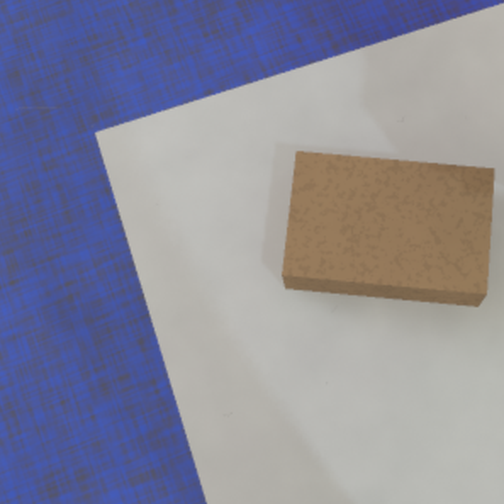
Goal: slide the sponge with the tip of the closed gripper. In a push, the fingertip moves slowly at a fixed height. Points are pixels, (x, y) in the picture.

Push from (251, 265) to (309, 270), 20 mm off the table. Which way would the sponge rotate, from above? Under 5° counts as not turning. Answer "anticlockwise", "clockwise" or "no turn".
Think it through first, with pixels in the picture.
In the picture, it goes mostly right.
The center of mass is at (388, 229).
The push's line passes below the center of mass.
Pushing right, below the center of mass, turns it counterclockwise.
Answer: anticlockwise
